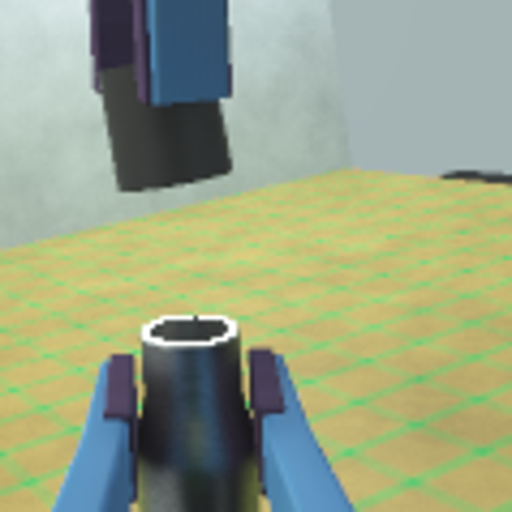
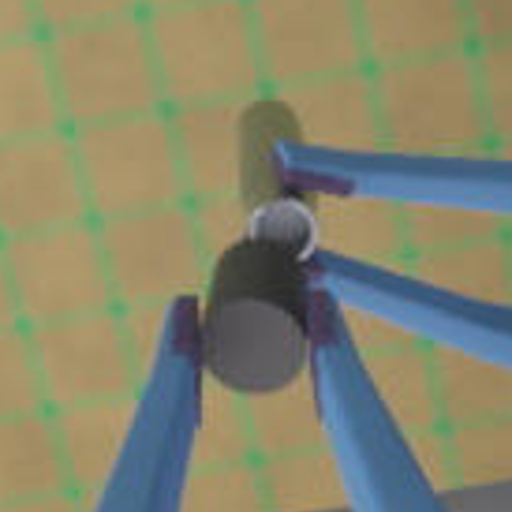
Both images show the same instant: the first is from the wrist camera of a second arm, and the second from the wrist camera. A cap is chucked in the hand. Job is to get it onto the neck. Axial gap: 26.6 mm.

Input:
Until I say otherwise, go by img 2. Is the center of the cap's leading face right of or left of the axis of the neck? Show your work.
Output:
Leading end at [260, 280], neck at [284, 232]
Gap along the axis ≈ 26.6 mm
Pushed straight on, it lands at [256, 228]
Its miss has a component of 27.0 px left
Scale that way ≈ 3.76 px/mm
Offset = 27.0 / 3.76 = 7.2 mm
Answer: left
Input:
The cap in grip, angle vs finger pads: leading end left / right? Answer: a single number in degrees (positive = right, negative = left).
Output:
+7
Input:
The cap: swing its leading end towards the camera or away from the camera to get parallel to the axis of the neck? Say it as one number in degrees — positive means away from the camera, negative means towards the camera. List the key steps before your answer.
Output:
If it were straight, the cap would be seen about 29° from end-on
It's seen about 34° from end-on
Its rear end leans 34 - 29 = 5° away from the camera, so its leading end points towards the camera
Answer: +5
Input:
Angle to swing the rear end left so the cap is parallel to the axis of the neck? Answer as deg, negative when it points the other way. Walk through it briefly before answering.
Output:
Leading end at [260, 280]
20 mm back along its center line: [253, 336]
If it were straight, that would be at [264, 328]
The difference has a component of 12.2 px left
At about 4.66 px/mm, that's 12.2 / 4.66 = 2.6 mm
Its rear end leans asin(2.6 / 20) = 7° that way, so its leading end points right
Answer: -7
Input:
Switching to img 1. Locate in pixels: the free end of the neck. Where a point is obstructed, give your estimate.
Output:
[189, 329]
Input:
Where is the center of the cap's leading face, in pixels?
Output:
[175, 180]
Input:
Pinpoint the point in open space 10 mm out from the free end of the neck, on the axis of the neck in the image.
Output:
[186, 275]
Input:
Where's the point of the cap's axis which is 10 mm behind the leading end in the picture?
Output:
[166, 129]
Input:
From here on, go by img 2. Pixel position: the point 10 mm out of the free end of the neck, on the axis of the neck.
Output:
[286, 251]
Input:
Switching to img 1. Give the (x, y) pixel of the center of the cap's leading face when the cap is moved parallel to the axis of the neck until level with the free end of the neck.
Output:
[183, 317]
